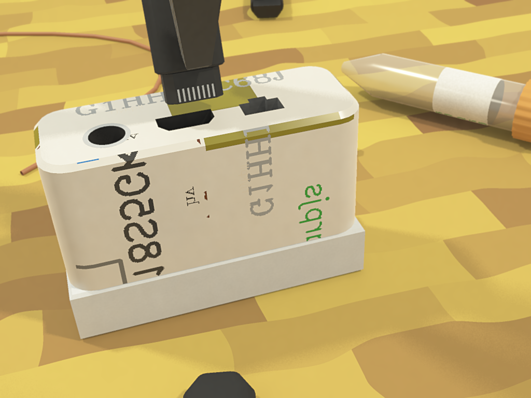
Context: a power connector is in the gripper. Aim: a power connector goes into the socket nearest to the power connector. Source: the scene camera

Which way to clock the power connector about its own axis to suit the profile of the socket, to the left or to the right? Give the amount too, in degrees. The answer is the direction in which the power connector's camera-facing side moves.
0.0°
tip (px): (195, 99)
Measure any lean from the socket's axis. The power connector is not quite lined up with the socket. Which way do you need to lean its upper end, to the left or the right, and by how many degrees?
To the right, 2.9°
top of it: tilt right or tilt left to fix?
right
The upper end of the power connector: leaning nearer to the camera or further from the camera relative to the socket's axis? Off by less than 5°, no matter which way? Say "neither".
further
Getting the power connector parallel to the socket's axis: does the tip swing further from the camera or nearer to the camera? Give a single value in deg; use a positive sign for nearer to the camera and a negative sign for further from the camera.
-21.4
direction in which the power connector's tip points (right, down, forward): [0.14, 0.96, 0.26]
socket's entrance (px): (186, 120)
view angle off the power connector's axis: 83.7°
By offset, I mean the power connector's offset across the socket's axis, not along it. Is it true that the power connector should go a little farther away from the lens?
No
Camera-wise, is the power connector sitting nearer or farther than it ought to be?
farther
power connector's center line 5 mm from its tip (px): (192, 82)
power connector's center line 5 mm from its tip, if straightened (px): (193, 83)
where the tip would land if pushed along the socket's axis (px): (197, 117)
